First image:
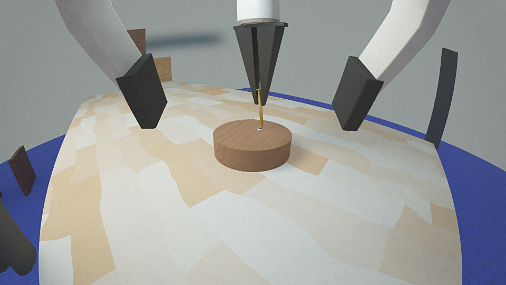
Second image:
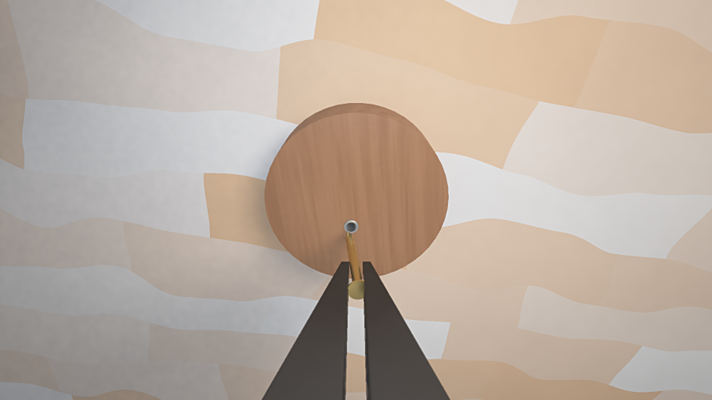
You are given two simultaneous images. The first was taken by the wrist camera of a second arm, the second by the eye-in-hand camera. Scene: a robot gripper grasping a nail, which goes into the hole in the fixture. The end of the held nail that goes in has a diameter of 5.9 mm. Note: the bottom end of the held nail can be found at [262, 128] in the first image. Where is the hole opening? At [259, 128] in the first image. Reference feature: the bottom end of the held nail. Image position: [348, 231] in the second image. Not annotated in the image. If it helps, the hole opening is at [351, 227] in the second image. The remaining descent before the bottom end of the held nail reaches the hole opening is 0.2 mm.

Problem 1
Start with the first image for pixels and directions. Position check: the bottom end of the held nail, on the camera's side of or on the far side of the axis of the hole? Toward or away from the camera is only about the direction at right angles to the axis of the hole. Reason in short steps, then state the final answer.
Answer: The first image: tip at [262, 128], hole at [259, 128]
The second image: tip at [348, 231], hole at [351, 227]
Let g be the gap along the axis, d the offset away from the first image's camera, and s the offset to the right in the first image
s ≈ 3.6 mm
In the first image it looks 1.0 mm out along the axis: 0.93 g + 0.37 d = 1.0
In the second image it looks 3.4 mm out along the axis: 0.5 g + 0.74 d + 0.45 s = 3.4
Solving: g = 0.2 mm, d = 2.3 mm
Answer: far side
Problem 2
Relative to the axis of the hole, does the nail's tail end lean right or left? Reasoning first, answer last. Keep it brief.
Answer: Tip at [262, 128]
50 mm back along its center line: [260, 99]
If it were straight, that would be at [263, 99]
The difference has a component of 3.2 px left
At about 0.62 px/mm, that's 3.2 / 0.62 = 5.2 mm
Its tail end leans asin(5.2 / 50) = 6° that way, so its tip points right
Answer: left
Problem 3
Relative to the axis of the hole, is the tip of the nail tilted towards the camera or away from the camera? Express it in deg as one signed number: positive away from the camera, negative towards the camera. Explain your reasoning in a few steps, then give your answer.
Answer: If it were straight, the nail would be seen about 69° from end-on
It's seen about 71° from end-on
Its tail end leans 71 - 69 = 2° away from the camera, so its tip points towards the camera
Answer: -2
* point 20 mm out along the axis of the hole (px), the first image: [260, 117]
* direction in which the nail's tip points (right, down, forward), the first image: [0.08, 0.91, 0.40]
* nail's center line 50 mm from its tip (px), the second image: [355, 272]
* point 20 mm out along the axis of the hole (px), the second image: [350, 242]
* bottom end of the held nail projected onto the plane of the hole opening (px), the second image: [348, 231]
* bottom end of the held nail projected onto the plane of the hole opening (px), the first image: [262, 128]
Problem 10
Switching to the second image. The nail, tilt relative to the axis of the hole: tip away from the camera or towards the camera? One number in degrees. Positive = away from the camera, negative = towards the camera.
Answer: 1
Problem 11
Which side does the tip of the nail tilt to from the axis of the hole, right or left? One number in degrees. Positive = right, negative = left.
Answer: -6
